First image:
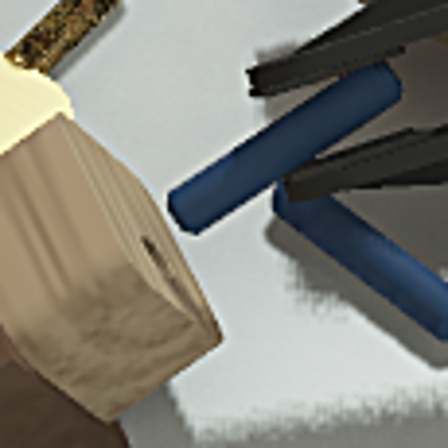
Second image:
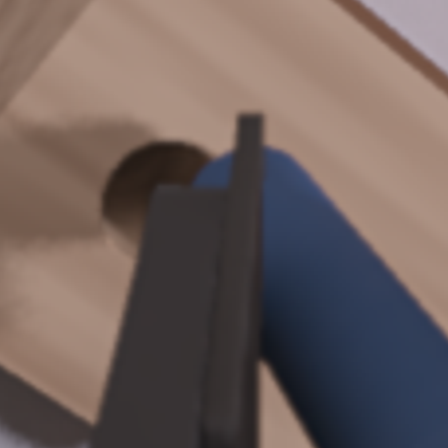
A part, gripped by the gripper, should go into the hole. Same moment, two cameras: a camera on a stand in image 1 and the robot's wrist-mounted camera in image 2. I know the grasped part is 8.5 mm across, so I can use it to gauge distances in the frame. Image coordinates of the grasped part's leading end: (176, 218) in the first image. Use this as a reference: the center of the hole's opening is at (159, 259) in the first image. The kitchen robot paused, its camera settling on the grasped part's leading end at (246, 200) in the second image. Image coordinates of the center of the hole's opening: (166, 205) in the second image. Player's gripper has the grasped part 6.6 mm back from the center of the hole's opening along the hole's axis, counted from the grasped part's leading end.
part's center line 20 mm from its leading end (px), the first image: (278, 150)
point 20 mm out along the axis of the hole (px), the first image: (259, 188)
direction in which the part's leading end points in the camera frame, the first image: [-0.82, 0.56, 0.14]
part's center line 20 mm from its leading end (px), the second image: (331, 320)
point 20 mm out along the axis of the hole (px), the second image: (241, 317)
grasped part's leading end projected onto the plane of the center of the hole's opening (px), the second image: (221, 170)
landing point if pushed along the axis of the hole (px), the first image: (143, 241)
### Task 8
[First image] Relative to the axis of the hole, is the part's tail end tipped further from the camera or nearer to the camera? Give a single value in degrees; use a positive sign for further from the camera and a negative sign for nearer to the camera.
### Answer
0
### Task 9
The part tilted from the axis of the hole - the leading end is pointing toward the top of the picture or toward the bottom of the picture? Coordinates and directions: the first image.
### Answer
up
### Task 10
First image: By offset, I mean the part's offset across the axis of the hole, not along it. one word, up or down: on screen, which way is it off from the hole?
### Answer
up
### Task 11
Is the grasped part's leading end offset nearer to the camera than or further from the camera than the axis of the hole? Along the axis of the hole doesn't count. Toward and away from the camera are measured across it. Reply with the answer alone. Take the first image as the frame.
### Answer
nearer
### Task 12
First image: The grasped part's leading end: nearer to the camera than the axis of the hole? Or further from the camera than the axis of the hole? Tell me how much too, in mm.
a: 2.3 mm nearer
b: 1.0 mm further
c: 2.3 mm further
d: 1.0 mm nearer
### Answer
a
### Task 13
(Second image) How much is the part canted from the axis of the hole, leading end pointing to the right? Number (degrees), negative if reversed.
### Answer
2
